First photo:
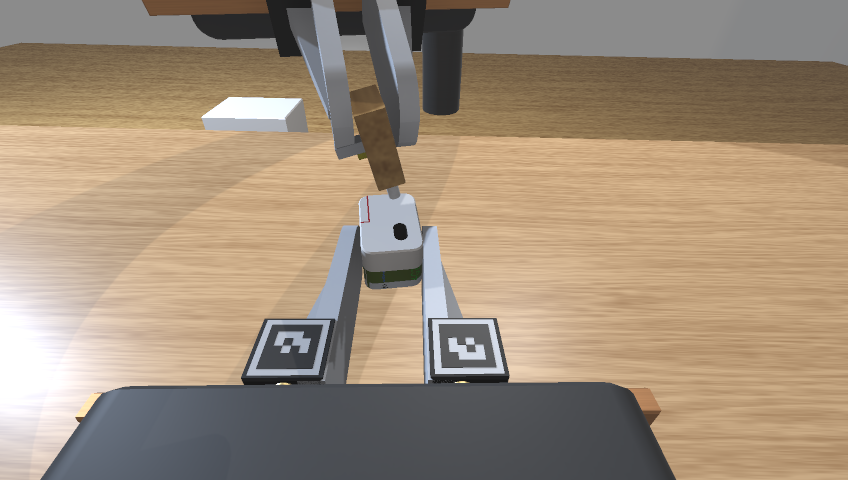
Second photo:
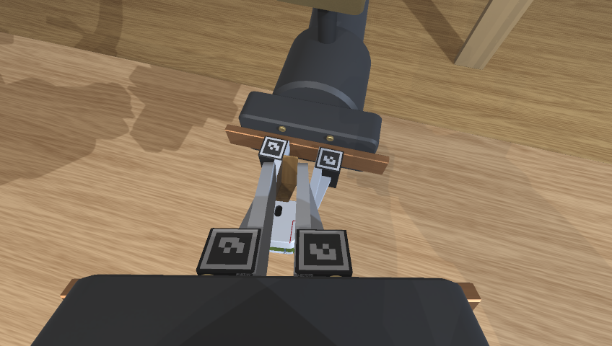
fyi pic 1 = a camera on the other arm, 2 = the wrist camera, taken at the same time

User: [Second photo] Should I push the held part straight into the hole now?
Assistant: No. Tilt the held part's tail end 11.4° left and 7.8° farther from the camera, pivoting on its tip. Turn it 5.4° clockwise, as seen from its tail end. Move the held part 2.4 mm left and 1.1 mm closer to the camera. Then guide it straight in.
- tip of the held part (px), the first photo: (393, 192)
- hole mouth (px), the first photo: (400, 231)
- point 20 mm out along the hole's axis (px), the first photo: (400, 181)
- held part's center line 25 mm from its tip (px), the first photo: (368, 108)
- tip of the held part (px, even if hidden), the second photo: (280, 193)
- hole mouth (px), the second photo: (278, 210)
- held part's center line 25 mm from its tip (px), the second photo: (289, 171)
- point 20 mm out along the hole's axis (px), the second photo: (276, 193)
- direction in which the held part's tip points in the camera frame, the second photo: [-0.24, 0.49, 0.84]
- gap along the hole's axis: 17.4 mm
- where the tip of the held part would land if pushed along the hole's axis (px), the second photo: (282, 208)
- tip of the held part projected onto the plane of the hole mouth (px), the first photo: (394, 235)
